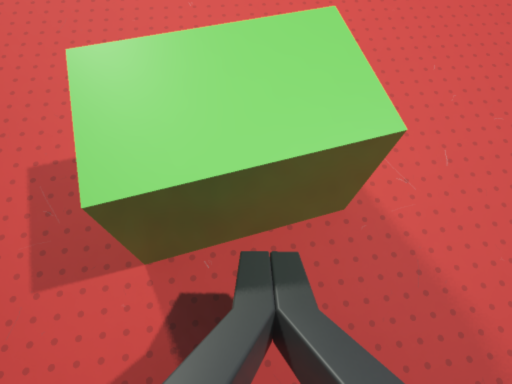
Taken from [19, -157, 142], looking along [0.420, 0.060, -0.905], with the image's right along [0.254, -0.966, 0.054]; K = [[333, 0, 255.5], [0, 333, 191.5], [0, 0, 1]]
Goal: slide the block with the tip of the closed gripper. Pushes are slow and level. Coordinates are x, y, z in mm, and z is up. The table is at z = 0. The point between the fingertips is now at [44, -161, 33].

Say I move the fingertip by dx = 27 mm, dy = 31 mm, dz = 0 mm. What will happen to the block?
It slides, and turns clockwise by about 20° (seen from above).
